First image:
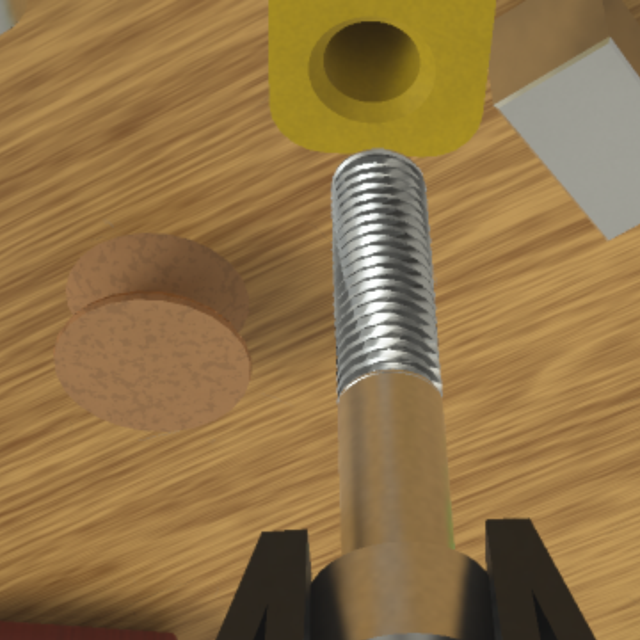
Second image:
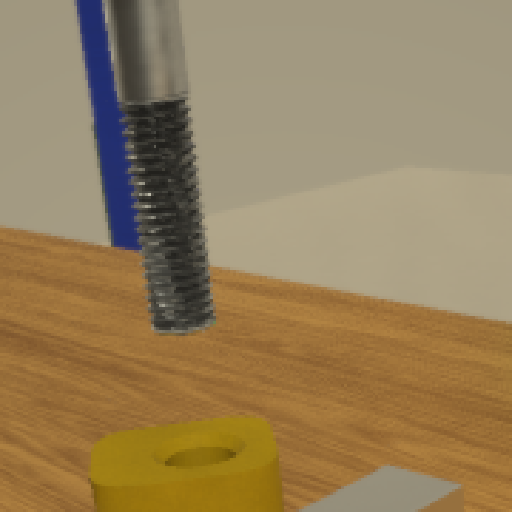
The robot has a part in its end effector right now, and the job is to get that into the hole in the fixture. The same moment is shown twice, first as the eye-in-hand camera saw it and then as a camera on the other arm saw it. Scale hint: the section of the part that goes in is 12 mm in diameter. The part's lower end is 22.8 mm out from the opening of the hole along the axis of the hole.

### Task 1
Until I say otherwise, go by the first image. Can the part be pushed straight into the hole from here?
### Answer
Yes. It's lined up and straight, so slide it straight in.
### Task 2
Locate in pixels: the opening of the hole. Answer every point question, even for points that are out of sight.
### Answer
(372, 71)
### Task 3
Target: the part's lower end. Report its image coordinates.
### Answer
(378, 183)
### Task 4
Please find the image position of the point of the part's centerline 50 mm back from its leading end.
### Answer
(395, 491)
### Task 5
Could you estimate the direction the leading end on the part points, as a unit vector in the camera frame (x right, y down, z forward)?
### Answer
[-0.12, -0.78, 0.61]
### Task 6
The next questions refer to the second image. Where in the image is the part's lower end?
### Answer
(184, 326)
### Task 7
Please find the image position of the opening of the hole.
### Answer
(198, 449)
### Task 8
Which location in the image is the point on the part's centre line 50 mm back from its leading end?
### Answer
(142, 13)
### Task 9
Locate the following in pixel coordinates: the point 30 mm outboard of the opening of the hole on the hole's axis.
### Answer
(176, 285)
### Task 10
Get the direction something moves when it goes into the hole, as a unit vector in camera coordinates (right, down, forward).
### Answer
[0.10, 0.90, 0.43]
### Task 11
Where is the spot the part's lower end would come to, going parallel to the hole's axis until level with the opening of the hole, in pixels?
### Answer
(200, 449)
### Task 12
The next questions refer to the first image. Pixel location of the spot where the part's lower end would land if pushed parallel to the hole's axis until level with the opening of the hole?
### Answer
(372, 73)
